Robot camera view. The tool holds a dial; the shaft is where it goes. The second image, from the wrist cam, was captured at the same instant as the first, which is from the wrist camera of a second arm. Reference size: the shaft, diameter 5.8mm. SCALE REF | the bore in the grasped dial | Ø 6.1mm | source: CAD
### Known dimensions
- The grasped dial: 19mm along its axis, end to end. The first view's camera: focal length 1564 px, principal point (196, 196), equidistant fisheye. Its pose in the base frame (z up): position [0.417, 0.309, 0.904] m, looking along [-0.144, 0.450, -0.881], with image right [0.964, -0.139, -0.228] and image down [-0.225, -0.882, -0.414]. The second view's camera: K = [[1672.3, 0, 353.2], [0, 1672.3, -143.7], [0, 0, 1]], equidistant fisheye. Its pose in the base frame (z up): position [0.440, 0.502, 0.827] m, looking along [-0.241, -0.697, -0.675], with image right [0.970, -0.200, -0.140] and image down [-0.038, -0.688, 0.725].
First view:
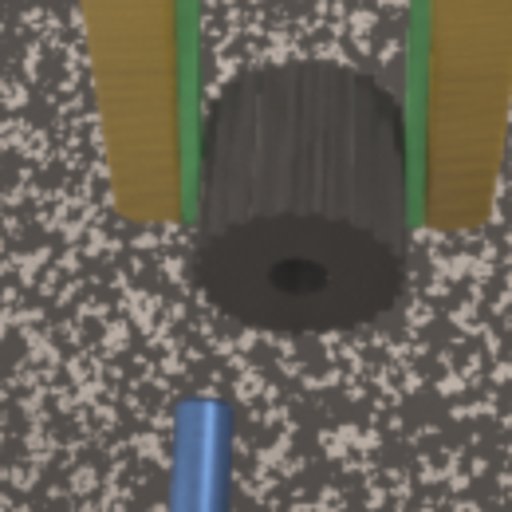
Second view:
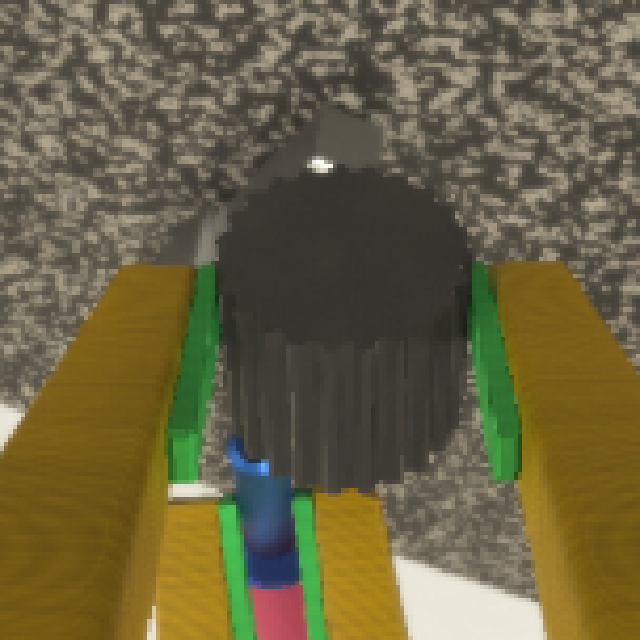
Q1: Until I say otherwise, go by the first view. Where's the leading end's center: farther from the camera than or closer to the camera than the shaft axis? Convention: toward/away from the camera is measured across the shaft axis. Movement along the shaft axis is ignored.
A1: closer

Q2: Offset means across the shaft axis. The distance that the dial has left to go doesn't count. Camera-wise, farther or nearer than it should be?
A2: Nearer

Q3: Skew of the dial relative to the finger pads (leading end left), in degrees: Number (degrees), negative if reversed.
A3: 0

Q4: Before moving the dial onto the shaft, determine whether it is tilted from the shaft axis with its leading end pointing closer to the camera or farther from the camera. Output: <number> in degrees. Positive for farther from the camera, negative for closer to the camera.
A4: -16

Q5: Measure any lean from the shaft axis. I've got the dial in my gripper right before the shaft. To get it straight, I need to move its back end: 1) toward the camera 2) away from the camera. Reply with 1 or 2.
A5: 1

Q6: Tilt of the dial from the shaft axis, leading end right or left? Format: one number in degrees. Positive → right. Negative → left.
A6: -1

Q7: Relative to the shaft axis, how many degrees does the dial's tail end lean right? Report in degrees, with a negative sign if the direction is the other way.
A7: 1
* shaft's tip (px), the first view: (205, 401)
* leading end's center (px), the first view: (298, 277)
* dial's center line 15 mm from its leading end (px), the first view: (304, 158)
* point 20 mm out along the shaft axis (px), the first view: (215, 206)
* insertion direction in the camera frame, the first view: [-0.05, 0.92, -0.38]
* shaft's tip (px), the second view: (256, 443)
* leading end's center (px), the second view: (344, 400)
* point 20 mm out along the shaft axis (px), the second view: (243, 361)
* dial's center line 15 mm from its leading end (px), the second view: (343, 289)
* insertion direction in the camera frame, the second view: [0.00, 0.65, 0.76]
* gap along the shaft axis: 12.5 mm
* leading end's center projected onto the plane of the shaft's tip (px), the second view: (345, 448)
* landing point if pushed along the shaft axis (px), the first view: (294, 402)
